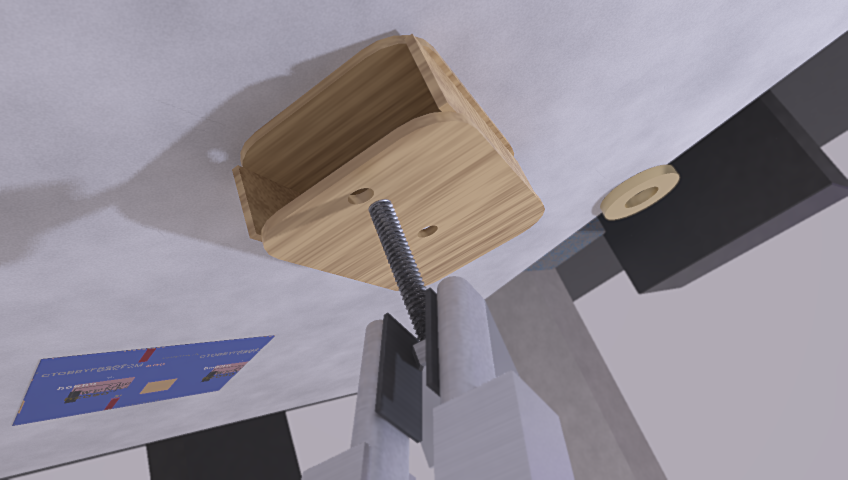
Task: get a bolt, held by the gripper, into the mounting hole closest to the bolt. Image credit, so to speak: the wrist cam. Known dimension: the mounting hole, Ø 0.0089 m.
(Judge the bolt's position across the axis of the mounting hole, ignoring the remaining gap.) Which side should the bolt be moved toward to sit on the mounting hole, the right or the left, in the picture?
left

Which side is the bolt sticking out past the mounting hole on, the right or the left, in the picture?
right

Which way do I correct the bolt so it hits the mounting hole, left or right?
left
